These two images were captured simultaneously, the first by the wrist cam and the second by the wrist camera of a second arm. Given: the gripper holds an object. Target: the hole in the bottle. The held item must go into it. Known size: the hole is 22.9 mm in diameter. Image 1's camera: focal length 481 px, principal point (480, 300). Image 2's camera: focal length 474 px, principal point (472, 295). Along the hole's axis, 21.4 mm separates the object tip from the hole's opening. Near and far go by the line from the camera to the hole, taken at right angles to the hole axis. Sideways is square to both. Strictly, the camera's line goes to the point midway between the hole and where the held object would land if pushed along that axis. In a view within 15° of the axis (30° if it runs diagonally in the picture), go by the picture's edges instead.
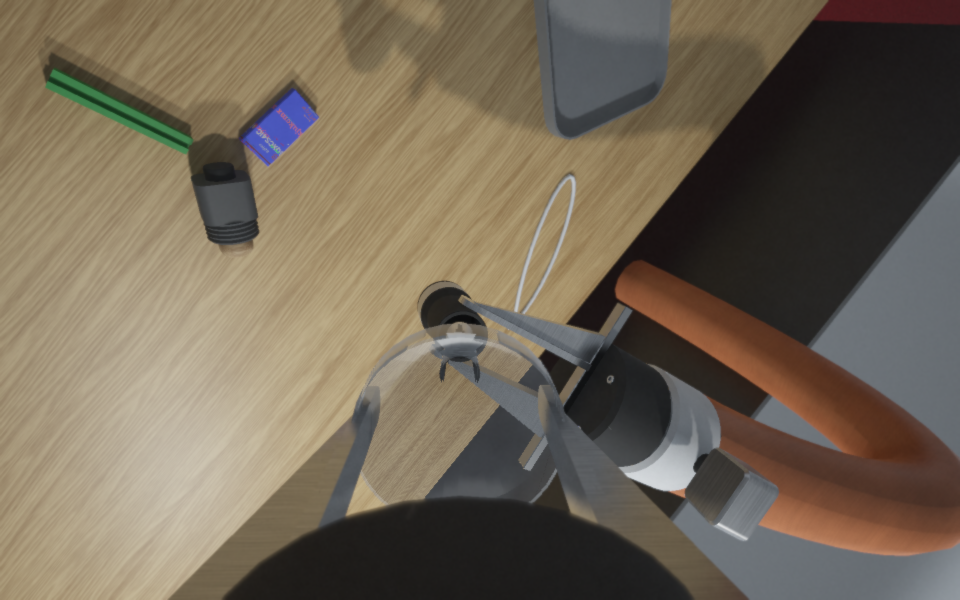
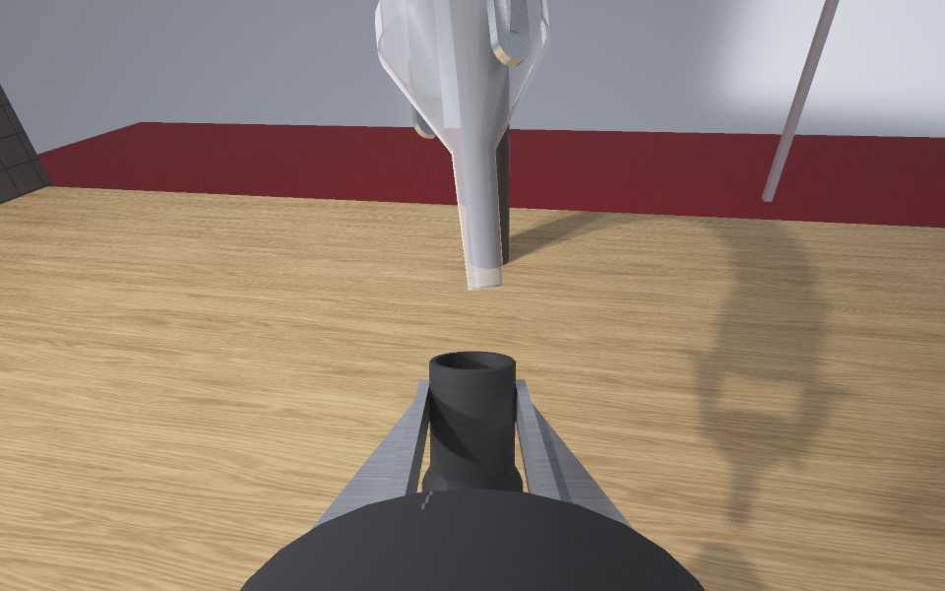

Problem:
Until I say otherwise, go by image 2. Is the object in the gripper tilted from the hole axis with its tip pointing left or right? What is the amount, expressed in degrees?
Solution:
5° right
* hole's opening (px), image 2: (472, 360)
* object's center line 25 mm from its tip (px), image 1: (459, 353)
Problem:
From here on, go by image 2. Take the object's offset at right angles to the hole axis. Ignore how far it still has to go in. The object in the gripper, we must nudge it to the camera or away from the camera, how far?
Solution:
To the camera, 8.5 mm.
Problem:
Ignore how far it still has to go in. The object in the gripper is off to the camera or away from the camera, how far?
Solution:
Away from the camera, 8.5 mm.
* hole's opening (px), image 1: (461, 336)
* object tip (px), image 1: (459, 334)
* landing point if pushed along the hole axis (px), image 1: (452, 321)
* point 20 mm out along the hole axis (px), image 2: (472, 295)
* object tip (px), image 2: (486, 289)
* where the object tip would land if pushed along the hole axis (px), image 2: (486, 354)
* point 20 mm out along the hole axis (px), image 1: (469, 350)
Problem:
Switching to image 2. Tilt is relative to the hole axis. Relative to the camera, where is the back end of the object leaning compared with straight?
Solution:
Away from the camera
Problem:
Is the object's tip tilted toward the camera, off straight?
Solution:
Yes.
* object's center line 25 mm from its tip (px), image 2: (479, 213)
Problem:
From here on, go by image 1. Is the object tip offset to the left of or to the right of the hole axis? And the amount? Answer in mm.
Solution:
0.2 mm left
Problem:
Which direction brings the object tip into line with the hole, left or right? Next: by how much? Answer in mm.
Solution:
0.2 mm right
